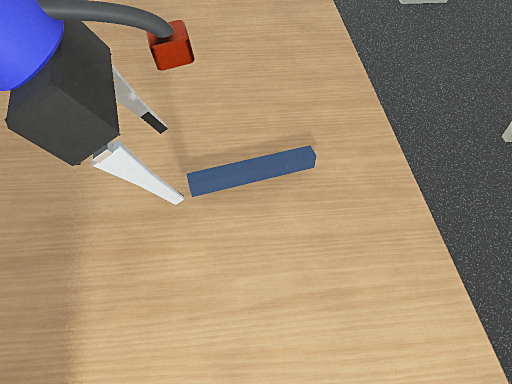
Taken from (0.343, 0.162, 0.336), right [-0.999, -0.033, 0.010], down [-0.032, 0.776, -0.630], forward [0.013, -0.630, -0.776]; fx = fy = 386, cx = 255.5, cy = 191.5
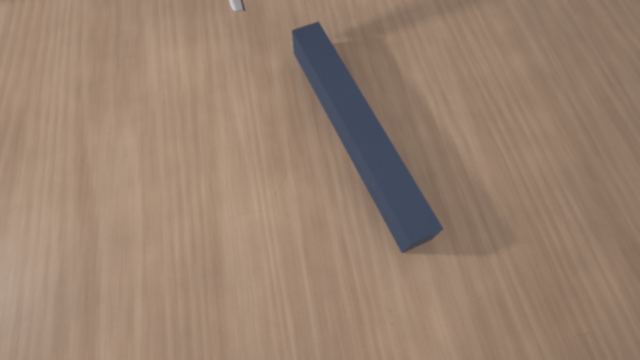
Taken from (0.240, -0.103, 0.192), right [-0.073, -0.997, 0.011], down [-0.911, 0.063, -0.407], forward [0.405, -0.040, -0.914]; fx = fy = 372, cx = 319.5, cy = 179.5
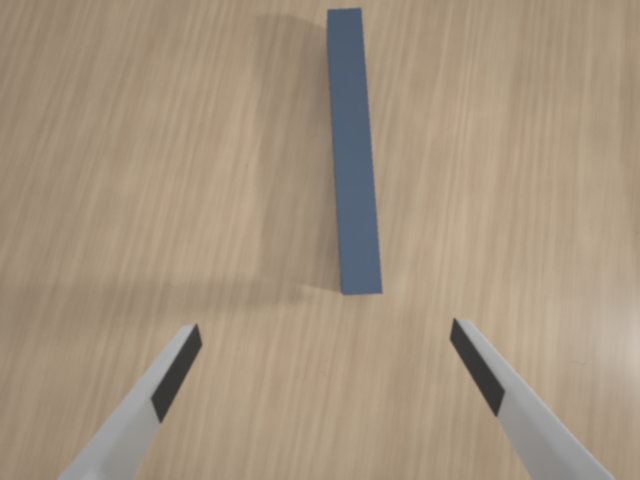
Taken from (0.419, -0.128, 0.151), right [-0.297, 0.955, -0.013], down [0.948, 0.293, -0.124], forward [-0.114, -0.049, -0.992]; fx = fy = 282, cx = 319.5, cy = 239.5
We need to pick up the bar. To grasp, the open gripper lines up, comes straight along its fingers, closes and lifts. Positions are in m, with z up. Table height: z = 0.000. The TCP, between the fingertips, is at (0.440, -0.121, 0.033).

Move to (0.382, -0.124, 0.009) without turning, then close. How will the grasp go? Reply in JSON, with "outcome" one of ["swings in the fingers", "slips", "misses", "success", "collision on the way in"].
{"outcome": "success"}

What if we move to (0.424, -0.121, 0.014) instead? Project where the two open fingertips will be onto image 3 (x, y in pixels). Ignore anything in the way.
(228, 293) and (441, 288)

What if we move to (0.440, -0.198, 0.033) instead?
(31, 278) and (272, 272)
